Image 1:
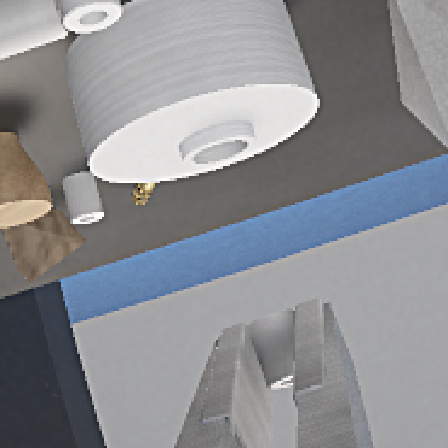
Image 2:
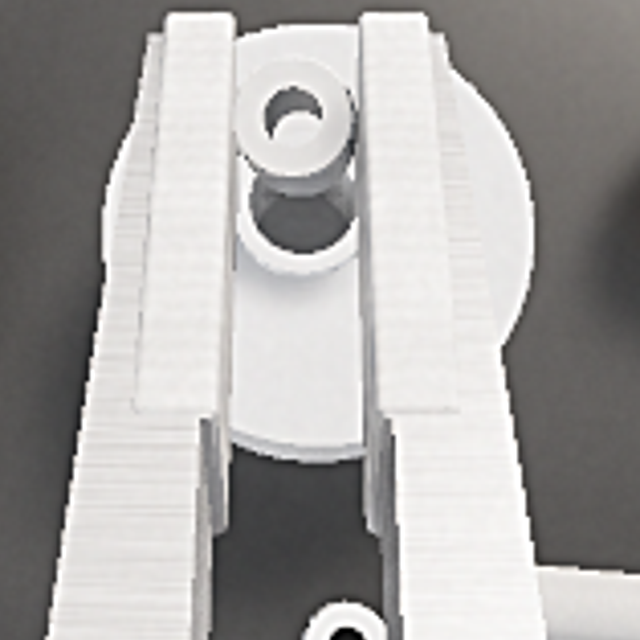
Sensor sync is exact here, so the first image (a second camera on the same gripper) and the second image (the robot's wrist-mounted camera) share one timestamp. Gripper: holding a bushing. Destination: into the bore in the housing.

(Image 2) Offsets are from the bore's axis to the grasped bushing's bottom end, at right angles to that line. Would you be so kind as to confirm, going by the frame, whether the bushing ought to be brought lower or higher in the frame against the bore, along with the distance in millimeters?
Higher, 4.5 mm
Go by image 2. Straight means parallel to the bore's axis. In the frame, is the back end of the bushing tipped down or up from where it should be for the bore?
down
